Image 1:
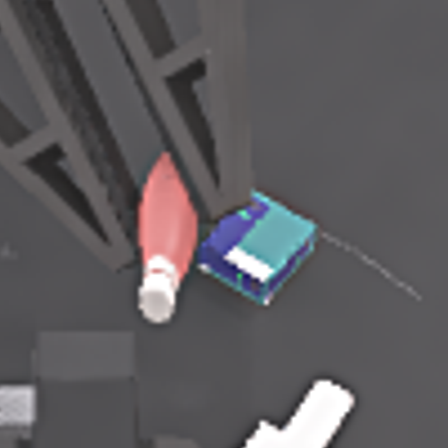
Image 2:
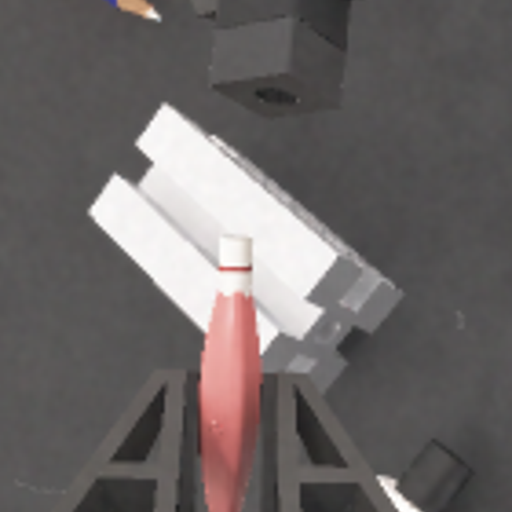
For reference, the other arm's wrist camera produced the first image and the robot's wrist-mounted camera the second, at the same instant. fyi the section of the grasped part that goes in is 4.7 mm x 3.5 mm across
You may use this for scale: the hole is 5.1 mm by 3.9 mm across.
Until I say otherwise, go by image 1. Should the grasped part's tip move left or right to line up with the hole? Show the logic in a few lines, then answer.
Tip at (156, 305), hole at (85, 366)
Gap along the axis ≈ 13.6 mm
Pushed straight in, it lands at (159, 402)
Its miss has a component of 73.1 px right
Scale that way ≈ 9.4 px/mm
Offset = 73.1 / 9.4 = 7.8 mm
=> Left
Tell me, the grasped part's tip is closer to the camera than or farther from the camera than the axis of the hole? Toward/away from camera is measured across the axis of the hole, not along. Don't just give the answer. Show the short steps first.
Image 1: tip at (156, 305), hole at (85, 366)
Image 2: tip at (236, 237), hole at (275, 97)
Let g be the gap along the axis, d the offset away from image 1's camera, and s the offset to the right in image 1
s ≈ 7.8 mm
In image 1 it looks 6.9 mm out along the axis: 0.8 g - 0.61 d + 0.02 s = 6.9
In image 2 it looks 16.0 mm out along the axis: 0.95 g + 0.27 d + 0.17 s = 16.0
Solving: g = 13.5 mm, d = 6.7 mm
=> Farther
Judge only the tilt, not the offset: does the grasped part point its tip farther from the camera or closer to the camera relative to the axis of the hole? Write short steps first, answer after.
Tip at (156, 305)
20 mm back along its center line: (170, 214)
If it were straight, that would be at (152, 178)
The difference has a component of 31.4 px farther from the camera
At about 5.8 px/mm, that's 31.4 / 5.8 = 5.4 mm
Its tail end leans asin(5.4 / 20) = 16° that way, so its tip points closer to the camera
=> Closer
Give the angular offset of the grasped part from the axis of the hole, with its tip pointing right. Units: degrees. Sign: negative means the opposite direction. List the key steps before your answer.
Tip at (156, 305)
20 mm back along its center line: (170, 214)
If it were straight, that would be at (152, 178)
The difference has a component of 18.4 px right
At about 8.14 px/mm, that's 18.4 / 8.14 = 2.3 mm
Its tail end leans asin(2.3 / 20) = 7° that way, so its tip points left
=> -7
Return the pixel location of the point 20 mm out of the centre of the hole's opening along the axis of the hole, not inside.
(86, 224)
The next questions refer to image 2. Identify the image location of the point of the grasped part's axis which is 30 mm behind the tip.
(226, 482)
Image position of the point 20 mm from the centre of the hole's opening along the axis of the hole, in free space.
(258, 280)
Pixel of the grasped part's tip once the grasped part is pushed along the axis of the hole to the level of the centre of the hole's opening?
(247, 123)
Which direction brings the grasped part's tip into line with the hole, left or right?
Right
